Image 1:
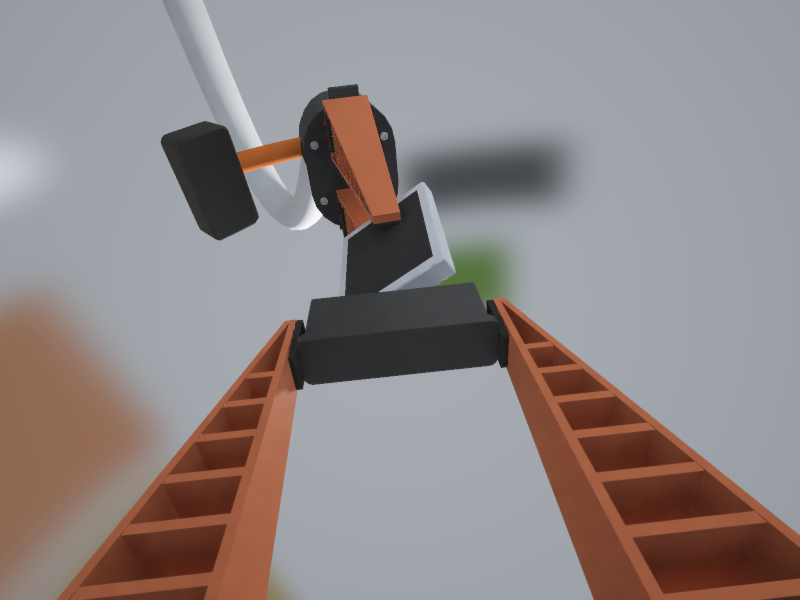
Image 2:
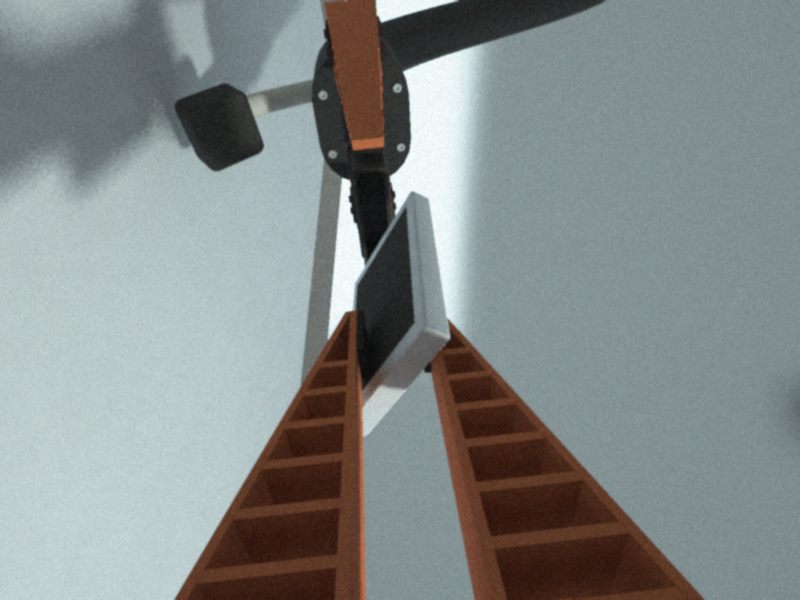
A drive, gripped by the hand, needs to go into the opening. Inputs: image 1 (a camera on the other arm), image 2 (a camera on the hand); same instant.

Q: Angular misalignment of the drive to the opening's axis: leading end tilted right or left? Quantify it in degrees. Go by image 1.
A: 0 degrees
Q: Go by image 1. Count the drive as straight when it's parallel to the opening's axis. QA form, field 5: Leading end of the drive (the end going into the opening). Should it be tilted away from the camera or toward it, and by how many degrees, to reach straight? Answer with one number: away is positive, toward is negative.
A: -5°
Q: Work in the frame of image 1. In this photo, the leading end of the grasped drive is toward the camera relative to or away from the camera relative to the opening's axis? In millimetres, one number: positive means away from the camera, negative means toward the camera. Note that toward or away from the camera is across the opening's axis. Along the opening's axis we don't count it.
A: 4.2
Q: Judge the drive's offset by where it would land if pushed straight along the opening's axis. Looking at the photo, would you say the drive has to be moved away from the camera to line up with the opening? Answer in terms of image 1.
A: No
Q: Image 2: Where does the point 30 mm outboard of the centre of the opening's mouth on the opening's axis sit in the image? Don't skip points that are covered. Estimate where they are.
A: (382, 278)
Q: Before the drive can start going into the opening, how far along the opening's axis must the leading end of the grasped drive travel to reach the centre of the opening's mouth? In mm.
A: 10.0 mm
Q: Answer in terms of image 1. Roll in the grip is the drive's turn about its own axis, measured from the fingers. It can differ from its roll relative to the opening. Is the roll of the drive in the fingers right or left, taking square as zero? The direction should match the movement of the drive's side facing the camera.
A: Left
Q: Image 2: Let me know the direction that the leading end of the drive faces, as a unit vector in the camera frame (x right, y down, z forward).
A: [-0.03, -0.65, 0.76]
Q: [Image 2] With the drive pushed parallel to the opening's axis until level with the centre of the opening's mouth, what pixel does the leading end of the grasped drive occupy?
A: (387, 230)
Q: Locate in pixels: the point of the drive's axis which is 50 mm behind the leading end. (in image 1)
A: (387, 233)
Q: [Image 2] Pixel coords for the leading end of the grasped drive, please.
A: (389, 244)
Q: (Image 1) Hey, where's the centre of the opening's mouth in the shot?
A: (394, 306)
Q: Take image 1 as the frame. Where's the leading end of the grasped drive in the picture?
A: (394, 301)
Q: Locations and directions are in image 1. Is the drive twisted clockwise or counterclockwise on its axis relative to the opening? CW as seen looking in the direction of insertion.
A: Clockwise
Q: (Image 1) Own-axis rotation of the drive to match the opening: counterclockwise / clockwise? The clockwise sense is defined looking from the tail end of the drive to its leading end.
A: Counterclockwise
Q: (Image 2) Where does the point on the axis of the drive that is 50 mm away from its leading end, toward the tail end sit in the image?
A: (390, 343)
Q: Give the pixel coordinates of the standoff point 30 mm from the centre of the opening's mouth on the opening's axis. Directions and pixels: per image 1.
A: (390, 264)
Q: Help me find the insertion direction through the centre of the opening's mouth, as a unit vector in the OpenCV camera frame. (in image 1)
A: [0.07, 0.51, -0.86]
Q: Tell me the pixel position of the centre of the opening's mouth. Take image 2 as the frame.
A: (376, 231)
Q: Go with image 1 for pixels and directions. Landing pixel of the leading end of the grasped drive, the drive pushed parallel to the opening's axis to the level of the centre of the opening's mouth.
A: (395, 318)
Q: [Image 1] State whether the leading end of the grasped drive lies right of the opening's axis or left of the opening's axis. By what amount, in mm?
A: 0.0 mm
